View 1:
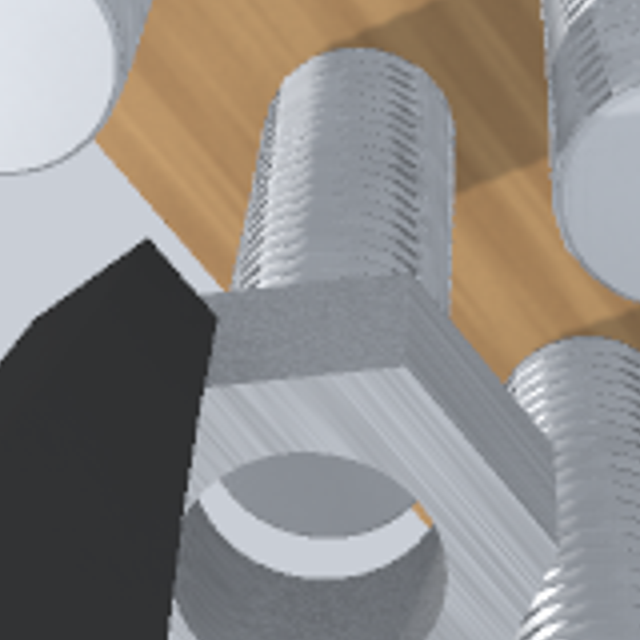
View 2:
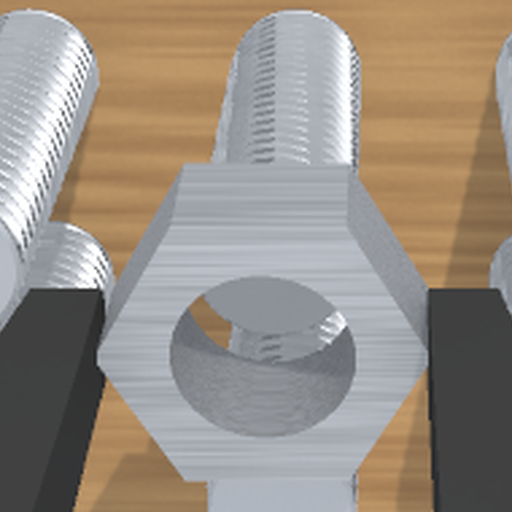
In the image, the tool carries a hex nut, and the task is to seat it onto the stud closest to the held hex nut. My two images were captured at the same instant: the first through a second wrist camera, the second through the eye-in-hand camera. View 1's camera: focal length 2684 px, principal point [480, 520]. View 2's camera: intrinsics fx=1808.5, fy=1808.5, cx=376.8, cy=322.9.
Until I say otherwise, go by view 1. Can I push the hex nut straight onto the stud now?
Yes. It's lined up and straight, so guide it straight on.
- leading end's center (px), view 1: [321, 467]
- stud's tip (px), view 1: [324, 438]
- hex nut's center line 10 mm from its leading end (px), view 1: [312, 545]
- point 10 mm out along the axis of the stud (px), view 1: [315, 513]
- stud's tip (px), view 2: [273, 267]
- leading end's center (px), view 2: [270, 286]
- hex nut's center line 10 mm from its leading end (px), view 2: [265, 338]
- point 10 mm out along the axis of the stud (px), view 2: [267, 317]
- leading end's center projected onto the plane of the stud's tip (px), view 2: [273, 267]
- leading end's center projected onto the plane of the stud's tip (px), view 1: [324, 438]
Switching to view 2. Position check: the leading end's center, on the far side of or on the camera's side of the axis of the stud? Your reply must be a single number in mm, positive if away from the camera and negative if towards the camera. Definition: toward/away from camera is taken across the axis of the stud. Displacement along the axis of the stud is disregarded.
0.0
